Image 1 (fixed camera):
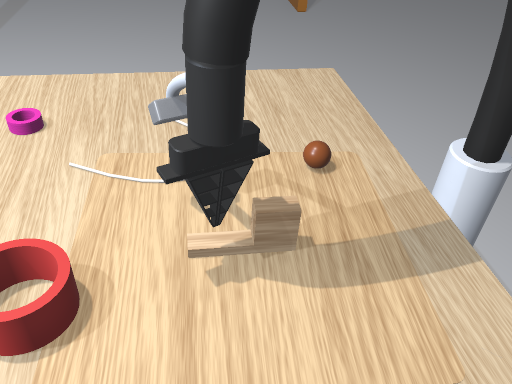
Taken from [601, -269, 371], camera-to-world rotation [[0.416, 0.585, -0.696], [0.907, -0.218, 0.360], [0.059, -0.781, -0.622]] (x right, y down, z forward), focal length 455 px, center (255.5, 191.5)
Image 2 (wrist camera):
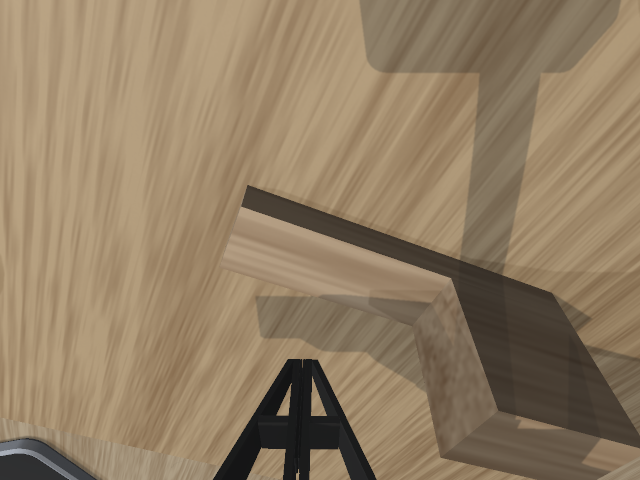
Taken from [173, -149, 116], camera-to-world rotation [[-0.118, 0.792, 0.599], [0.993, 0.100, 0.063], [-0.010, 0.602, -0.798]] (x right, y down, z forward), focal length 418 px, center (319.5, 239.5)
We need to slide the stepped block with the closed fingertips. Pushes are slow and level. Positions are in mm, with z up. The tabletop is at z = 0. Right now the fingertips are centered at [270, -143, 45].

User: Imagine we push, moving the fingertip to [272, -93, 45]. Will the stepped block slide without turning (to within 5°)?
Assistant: Yes

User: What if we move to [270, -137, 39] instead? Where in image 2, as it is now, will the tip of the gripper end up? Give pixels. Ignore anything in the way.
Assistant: [323, 351]

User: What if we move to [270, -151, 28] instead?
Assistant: [279, 319]

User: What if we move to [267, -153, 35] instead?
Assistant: [269, 328]

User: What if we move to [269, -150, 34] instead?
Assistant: [282, 330]
